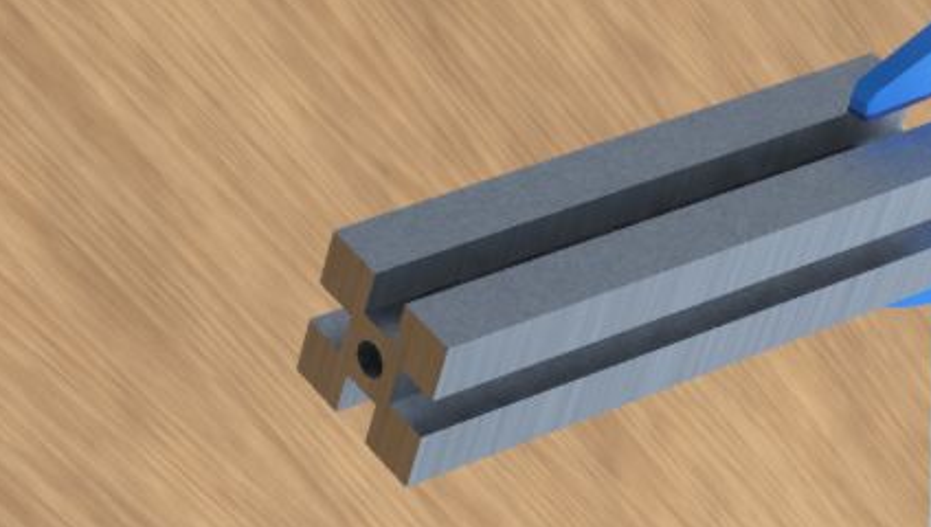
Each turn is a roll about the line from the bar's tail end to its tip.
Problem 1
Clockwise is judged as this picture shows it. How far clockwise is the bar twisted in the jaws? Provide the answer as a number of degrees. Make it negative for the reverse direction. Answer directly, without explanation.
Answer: 12
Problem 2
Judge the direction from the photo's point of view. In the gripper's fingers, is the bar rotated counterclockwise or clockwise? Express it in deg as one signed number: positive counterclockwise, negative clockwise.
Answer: -12
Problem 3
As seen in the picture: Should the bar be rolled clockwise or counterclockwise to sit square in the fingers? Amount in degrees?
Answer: counterclockwise, 12 degrees
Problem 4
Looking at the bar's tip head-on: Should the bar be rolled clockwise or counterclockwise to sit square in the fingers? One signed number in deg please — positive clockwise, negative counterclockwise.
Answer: -12
